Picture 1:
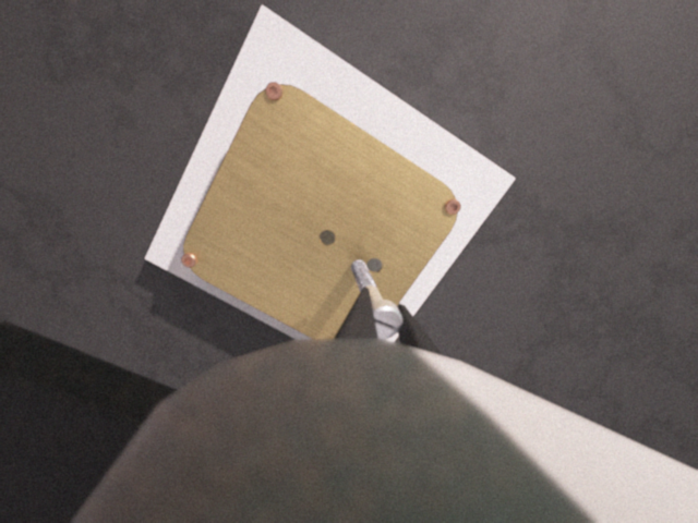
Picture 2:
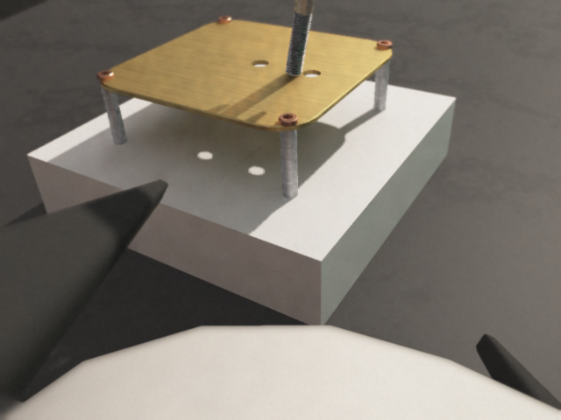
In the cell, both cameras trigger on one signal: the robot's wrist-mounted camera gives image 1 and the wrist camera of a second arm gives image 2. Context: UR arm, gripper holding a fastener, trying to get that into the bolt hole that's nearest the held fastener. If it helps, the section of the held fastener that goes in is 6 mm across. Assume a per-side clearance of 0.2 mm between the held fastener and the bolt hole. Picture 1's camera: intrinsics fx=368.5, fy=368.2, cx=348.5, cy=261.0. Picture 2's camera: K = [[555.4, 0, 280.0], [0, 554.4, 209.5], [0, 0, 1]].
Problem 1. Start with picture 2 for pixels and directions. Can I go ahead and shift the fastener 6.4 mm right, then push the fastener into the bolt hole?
Not yet. Swing the fastener's tail end 10° left and 5° farther from the camera, pivoting on its leading end. Then make that move, and push it straight in.
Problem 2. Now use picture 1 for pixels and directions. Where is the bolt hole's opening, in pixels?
(374, 265)
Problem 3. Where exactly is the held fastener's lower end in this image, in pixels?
(358, 266)
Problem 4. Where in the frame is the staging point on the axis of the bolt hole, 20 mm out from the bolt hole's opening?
(377, 284)
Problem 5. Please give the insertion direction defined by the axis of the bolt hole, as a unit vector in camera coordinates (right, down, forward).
[0.01, -0.31, 0.95]
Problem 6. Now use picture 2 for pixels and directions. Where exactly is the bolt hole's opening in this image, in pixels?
(311, 73)
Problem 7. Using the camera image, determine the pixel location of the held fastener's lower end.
(293, 72)
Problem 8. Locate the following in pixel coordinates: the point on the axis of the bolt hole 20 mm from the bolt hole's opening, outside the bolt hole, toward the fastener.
(311, 15)
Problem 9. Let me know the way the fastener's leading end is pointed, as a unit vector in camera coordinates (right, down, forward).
[-0.14, 0.75, 0.65]
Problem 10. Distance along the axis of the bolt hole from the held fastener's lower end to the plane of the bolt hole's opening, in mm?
0.7 mm
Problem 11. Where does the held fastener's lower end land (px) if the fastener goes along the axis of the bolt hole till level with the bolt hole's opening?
(293, 74)
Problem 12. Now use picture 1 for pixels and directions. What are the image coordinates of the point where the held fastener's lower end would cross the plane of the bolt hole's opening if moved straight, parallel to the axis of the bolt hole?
(358, 266)
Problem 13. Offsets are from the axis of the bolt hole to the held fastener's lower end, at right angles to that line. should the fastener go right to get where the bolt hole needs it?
yes
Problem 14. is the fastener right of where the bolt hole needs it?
no
